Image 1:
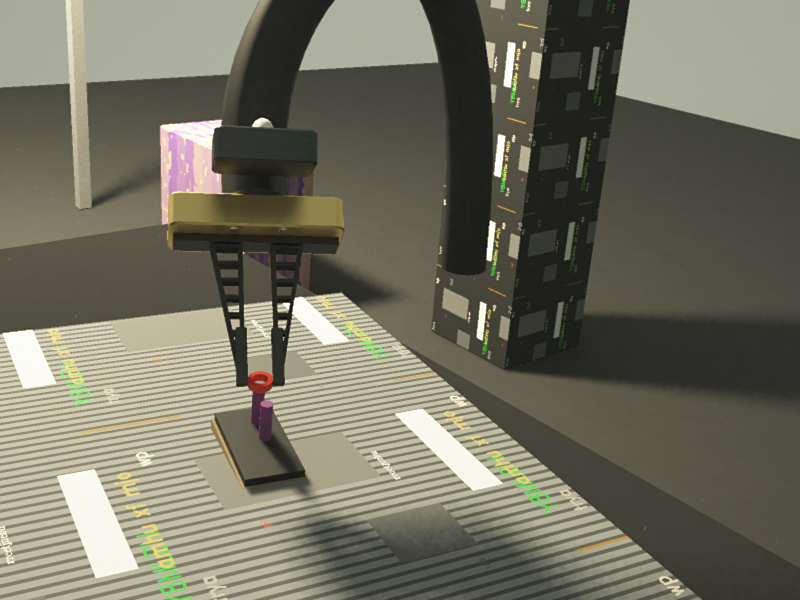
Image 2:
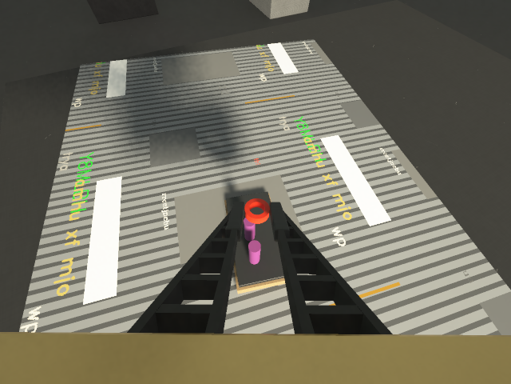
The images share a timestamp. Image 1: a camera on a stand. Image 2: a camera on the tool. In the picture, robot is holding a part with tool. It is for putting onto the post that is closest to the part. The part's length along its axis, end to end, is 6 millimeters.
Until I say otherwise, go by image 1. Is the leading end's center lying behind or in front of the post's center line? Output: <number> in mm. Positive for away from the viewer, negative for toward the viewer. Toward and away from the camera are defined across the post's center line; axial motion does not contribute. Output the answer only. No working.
0.5

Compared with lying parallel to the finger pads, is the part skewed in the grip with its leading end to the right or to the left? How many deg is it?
2° right

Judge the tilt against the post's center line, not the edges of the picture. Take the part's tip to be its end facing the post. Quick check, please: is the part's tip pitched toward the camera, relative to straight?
No

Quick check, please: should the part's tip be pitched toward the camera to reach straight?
Yes

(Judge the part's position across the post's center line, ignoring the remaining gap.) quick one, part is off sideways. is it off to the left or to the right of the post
to the left

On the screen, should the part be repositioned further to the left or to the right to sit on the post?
It should be repositioned further to the right.
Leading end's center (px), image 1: x=260, y=385
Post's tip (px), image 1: x=266, y=403
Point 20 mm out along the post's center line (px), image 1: x=268, y=378
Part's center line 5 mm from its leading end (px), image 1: x=260, y=379
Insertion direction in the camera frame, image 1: [-0.11, 0.89, 0.45]
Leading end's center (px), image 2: x=256, y=213
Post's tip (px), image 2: x=249, y=221
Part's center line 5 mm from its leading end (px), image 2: x=257, y=209
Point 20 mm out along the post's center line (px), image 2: x=249, y=207
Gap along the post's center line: 13.6 mm
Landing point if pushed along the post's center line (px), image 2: x=256, y=222
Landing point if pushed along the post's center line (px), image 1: x=259, y=403

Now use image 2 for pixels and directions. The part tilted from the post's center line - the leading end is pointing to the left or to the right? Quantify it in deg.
1° left
